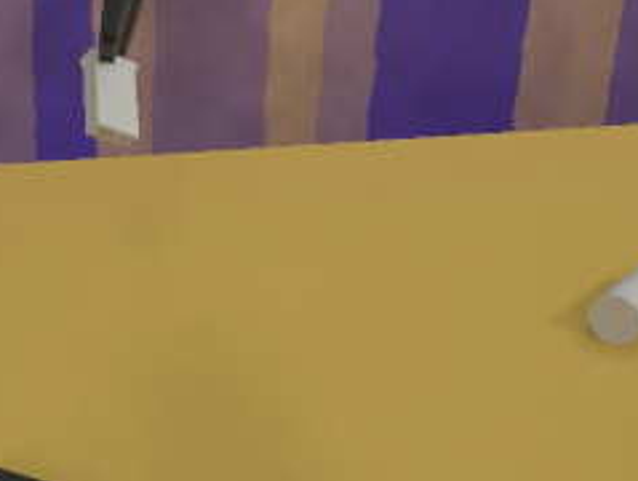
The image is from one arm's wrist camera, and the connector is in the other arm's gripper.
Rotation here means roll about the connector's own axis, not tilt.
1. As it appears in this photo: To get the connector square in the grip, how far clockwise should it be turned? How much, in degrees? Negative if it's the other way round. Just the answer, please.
-31
